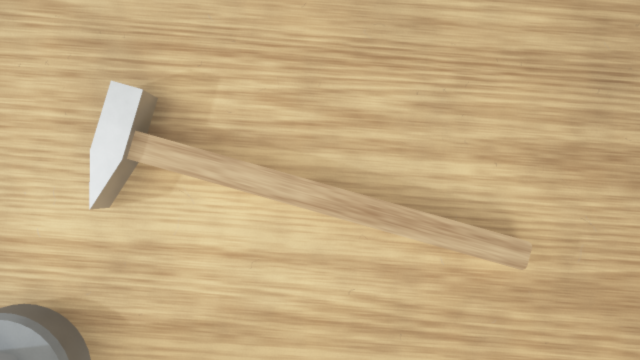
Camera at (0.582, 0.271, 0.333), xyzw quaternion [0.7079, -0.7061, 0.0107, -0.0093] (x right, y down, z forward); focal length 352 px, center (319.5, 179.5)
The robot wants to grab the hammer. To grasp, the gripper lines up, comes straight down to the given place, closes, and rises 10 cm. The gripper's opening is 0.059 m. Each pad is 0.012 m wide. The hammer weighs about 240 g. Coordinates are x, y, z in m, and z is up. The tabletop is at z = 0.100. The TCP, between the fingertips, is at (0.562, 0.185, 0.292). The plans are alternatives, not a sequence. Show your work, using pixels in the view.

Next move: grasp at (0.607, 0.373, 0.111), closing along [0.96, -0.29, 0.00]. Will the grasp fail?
Open fingertips: (143, 195) and (171, 106)
Their height above the table: 0.011 m
Way in: clear.
The fingers overlap it by 0.004 m from their tips.
Width at the pads: 0.017 m
Once gripped, the pads press on it head-on.
Weight: about 240 g
Center of mass: (158, 148), 0.002 m horizontally from the middle of where it's gripped
The pads can hold that.
Answer: No.

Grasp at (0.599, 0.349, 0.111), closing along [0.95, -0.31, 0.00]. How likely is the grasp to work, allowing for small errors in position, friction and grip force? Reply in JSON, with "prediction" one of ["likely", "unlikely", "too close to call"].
Open fingertips: (179, 208) and (209, 119)
Their height above the table: 0.011 m
Way in: clear.
The fingers overlap it by 0.004 m from their tips.
Width at the pads: 0.017 m
Once gripped, the pads press on it head-on.
Weight: about 240 g
Center of mass: (158, 148), 0.025 m horizontally from the middle of where it's gripped
The pads can hold that.
Answer: {"prediction": "likely"}

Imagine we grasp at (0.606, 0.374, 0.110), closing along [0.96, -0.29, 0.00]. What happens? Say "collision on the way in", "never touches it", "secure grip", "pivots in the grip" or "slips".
Open fingertips: (142, 196) and (171, 107)
Their height above the table: 0.010 m
Way in: clear.
The fingers overlap it by 0.005 m from their tips.
Width at the pads: 0.017 m
Once gripped, the pads press on it head-on.
Weight: about 240 g
Center of mass: (158, 148), 0.002 m horizontally from the middle of where it's gripped
The pads can hold that.
Answer: secure grip
